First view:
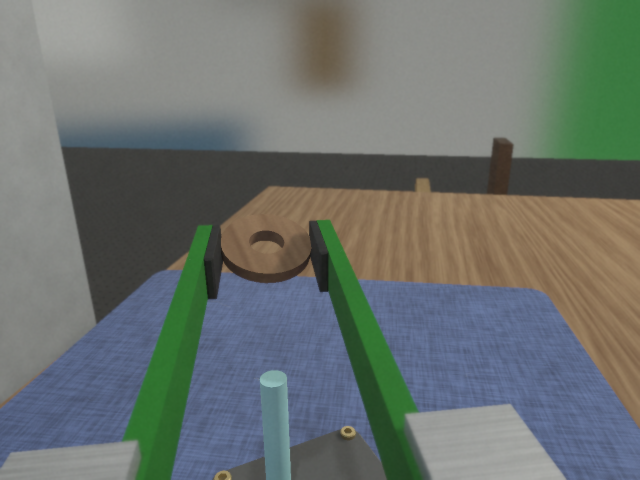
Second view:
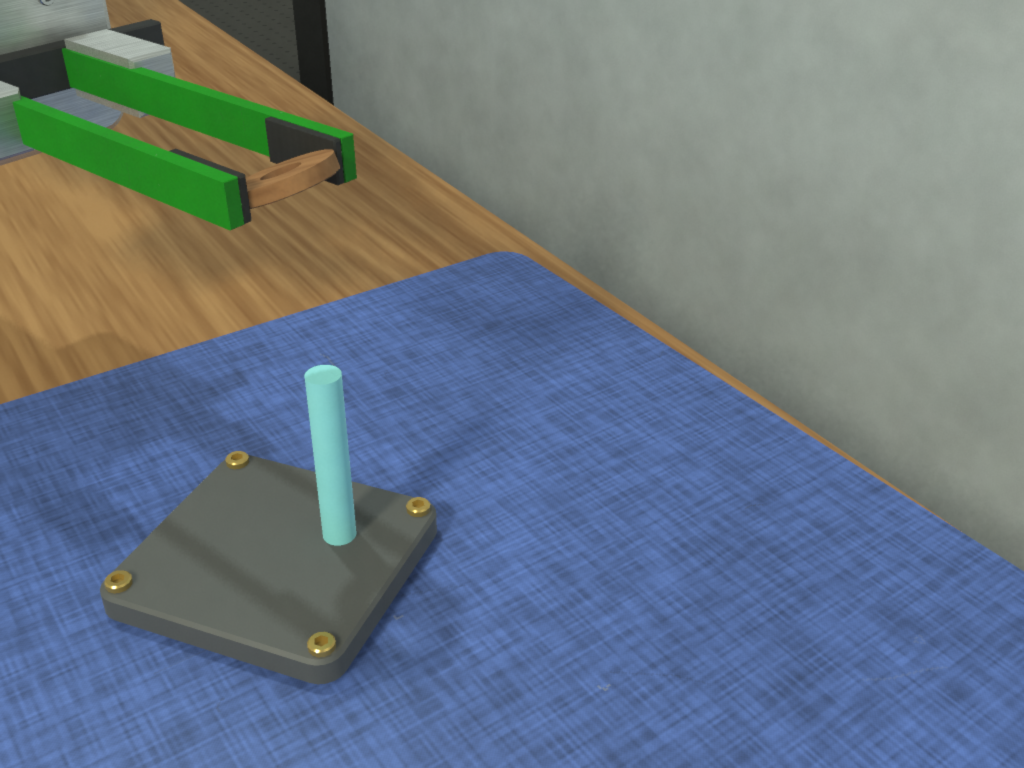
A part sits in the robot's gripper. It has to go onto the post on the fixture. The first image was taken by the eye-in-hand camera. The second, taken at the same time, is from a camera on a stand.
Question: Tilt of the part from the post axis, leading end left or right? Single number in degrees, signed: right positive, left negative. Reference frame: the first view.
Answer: -5
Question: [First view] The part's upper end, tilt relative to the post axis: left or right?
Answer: Right
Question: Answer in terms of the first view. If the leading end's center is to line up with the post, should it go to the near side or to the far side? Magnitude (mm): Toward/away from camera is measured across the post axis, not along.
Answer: Far side, 6 mm
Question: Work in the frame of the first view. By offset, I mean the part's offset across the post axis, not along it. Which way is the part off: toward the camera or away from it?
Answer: Toward the camera, 6 mm.
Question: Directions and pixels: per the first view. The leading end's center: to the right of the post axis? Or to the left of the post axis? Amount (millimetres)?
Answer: 0 mm
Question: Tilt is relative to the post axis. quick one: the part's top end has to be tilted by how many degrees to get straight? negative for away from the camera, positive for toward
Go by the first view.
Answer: -21°
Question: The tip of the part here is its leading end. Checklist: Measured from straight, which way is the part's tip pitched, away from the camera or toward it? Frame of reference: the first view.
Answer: The tip is pitched 21° away from the camera.
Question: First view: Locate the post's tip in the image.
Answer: [273, 378]
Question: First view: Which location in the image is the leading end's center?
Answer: [266, 252]
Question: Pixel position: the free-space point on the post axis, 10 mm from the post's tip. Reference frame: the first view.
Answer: [272, 353]
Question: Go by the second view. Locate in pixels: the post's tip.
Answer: [323, 374]
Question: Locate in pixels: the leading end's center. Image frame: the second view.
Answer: [287, 187]
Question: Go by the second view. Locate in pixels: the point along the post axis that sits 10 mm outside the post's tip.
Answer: [319, 340]
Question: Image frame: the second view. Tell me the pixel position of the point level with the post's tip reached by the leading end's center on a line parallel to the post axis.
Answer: [307, 366]
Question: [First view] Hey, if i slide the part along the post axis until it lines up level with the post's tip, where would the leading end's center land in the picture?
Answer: [273, 389]
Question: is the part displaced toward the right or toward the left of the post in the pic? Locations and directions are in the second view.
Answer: toward the left
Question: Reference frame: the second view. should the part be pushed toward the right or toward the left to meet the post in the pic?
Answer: toward the right
